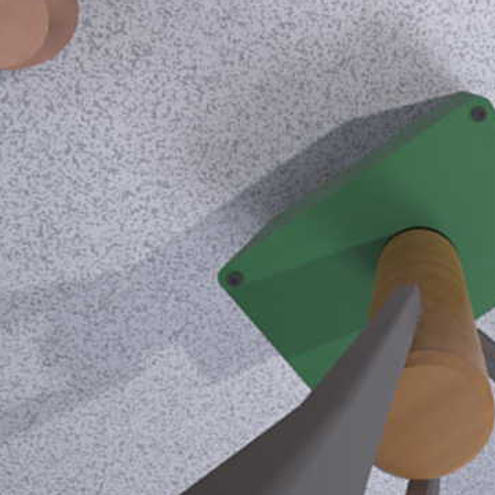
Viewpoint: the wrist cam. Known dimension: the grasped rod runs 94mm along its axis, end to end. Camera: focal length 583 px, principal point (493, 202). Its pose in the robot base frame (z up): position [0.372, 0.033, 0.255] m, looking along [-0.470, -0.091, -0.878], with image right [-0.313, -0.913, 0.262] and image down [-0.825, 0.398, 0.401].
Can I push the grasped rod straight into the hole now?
Yes. It's lined up and straight, so push it straight in.

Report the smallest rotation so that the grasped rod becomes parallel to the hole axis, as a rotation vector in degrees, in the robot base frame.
[0, 0, 0]

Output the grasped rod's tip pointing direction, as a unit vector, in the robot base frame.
[-0.24, -0.05, -0.97]

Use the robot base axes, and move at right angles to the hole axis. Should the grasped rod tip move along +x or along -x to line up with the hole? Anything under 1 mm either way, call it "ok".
ok

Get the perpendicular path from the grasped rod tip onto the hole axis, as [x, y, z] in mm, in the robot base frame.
[0.0, 0.0, 0.0]

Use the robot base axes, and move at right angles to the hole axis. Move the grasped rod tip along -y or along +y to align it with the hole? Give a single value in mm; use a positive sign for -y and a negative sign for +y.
0.0

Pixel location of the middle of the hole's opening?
(419, 265)

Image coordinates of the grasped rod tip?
(419, 267)

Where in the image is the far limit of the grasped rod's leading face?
(420, 299)

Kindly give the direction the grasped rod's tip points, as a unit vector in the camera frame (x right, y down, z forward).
[-0.13, -0.21, 0.97]

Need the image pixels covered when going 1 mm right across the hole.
2.9

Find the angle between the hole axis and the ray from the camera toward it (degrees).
18

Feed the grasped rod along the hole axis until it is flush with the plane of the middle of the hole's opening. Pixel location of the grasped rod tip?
(419, 265)

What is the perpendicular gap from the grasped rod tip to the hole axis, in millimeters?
0.0
